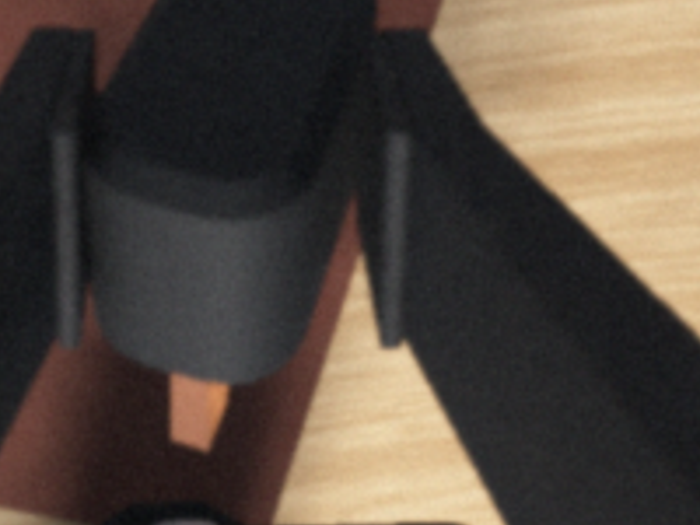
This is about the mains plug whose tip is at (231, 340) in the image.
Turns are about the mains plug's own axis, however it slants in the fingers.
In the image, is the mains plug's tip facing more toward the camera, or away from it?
away

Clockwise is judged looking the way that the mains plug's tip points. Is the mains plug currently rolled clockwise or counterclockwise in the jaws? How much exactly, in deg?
clockwise, 19 deg

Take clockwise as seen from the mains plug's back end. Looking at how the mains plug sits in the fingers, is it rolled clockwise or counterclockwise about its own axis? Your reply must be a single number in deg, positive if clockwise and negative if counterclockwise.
19

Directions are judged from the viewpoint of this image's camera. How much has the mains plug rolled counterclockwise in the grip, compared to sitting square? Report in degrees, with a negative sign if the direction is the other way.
-19

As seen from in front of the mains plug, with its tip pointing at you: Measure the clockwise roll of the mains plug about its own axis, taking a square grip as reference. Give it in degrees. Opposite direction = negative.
-19
